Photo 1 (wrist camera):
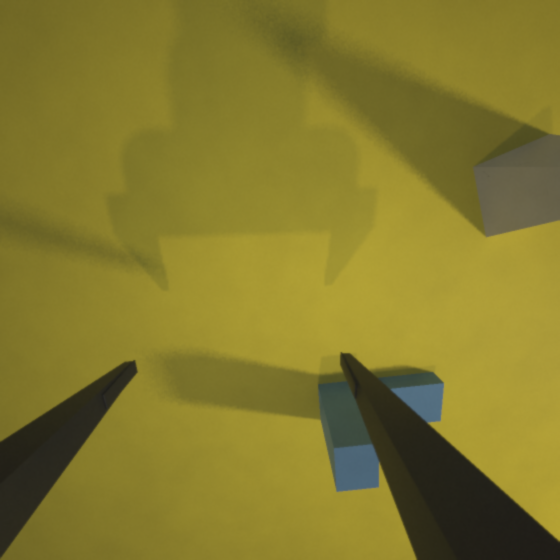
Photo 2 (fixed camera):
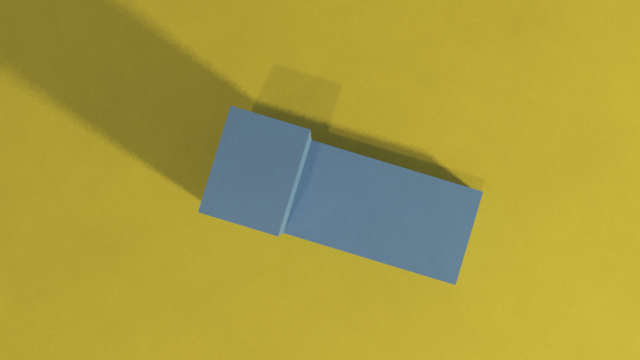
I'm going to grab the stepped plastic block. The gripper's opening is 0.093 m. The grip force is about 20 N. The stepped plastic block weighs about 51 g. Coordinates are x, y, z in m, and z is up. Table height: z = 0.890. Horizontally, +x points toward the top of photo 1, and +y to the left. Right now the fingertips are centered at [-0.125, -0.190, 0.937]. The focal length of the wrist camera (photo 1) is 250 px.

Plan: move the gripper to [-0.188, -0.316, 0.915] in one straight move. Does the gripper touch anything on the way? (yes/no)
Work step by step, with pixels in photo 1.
Path of the gripper's tip: [239, 362] to [450, 424]
Height above the table: 0.047 m to 0.025 m
After 0.106 m, a finger hits the stepped plastic block at [329, 428].
Answer: yes
